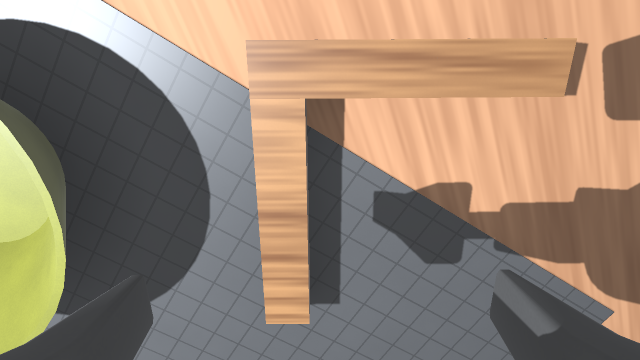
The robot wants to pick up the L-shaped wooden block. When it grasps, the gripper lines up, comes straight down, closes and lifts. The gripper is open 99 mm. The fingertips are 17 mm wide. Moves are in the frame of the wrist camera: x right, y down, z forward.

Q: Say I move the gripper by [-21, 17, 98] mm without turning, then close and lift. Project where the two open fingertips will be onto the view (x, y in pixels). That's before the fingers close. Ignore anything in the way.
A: [192, 272] and [371, 270]

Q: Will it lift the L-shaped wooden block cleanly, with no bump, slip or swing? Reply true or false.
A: true

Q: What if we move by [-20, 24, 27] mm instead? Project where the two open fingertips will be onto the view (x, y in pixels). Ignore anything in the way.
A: [128, 341] and [402, 337]

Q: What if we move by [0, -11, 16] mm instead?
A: [172, 248] and [470, 244]
